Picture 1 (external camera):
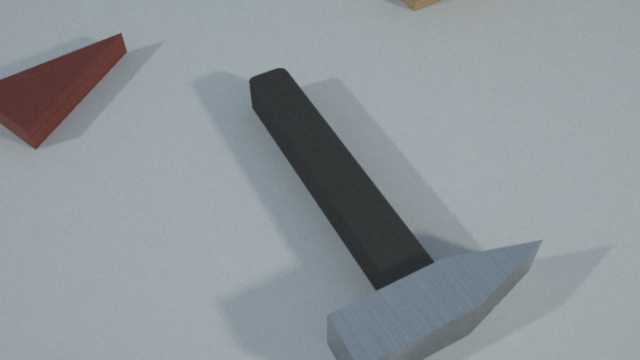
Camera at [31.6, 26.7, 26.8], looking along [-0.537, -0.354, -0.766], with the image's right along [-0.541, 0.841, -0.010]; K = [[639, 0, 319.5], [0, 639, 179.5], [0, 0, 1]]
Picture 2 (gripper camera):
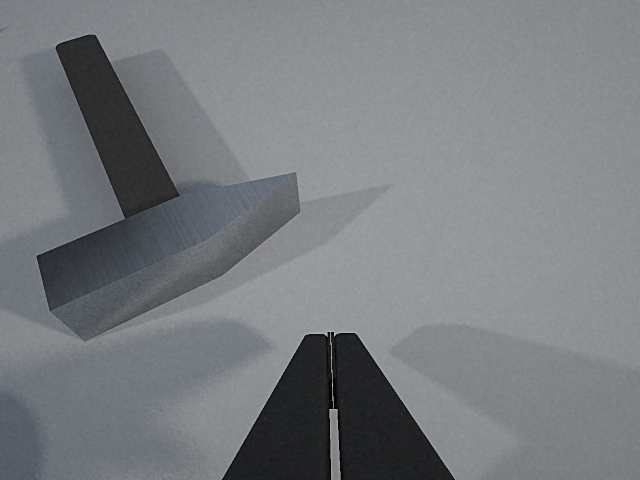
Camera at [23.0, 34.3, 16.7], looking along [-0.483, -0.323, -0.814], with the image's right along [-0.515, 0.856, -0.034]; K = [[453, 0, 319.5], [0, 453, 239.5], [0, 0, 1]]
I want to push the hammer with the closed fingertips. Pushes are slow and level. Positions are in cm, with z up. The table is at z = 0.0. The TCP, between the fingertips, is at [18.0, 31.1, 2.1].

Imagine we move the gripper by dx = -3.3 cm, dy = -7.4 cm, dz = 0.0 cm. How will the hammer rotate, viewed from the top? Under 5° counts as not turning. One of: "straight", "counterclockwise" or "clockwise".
counterclockwise

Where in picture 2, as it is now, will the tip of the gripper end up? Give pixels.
[220, 198]

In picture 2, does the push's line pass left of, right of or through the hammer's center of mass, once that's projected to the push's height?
Right of it

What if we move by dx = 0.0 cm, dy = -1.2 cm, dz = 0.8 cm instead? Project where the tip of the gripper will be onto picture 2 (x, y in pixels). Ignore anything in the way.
[299, 318]
